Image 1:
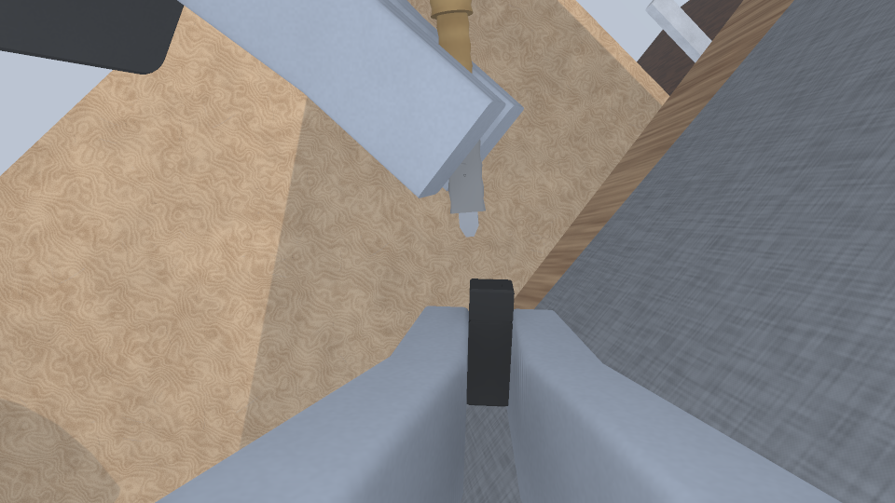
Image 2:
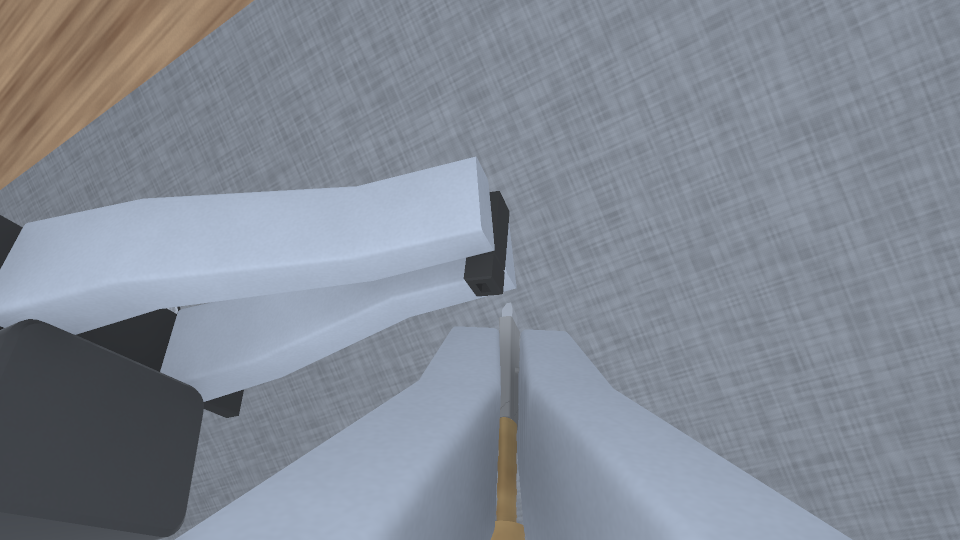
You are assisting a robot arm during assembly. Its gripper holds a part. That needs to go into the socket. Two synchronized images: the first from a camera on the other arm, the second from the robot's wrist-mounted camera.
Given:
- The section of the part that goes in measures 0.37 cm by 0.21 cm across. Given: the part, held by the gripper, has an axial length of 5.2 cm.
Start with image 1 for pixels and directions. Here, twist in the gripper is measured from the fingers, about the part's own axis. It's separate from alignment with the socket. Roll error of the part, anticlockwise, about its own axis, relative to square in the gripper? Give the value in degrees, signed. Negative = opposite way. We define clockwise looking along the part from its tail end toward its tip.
19
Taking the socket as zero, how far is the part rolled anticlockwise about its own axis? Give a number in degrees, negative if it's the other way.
0
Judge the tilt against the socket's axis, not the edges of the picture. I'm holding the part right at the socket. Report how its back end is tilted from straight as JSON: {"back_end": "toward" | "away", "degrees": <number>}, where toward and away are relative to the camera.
{"back_end": "away", "degrees": 5}
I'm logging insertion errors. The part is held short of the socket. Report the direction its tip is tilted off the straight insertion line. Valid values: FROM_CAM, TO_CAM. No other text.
TO_CAM
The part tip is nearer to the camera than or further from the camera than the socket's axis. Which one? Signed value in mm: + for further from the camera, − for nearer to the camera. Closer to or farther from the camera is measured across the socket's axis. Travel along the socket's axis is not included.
7.7
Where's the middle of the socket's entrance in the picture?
x=491, y=284
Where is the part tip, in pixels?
x=470, y=236
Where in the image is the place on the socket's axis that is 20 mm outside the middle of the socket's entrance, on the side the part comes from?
x=495, y=175
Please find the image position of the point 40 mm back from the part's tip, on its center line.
x=452, y=19
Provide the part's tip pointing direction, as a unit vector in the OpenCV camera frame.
[0.09, 0.98, 0.18]
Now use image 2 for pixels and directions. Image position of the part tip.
x=509, y=305
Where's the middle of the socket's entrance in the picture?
x=483, y=287
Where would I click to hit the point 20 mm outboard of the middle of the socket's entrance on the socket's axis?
x=474, y=375
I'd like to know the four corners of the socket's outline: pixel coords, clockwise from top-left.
x=475, y=283, x=485, y=282, x=491, y=291, x=481, y=292
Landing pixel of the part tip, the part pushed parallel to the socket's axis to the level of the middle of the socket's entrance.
x=512, y=274
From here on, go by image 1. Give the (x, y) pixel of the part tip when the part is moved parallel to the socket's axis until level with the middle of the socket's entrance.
x=469, y=270
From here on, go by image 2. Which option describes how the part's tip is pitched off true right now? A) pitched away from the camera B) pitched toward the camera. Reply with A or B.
A
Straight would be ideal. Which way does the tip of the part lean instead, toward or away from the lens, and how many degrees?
Away from the lens, 7°
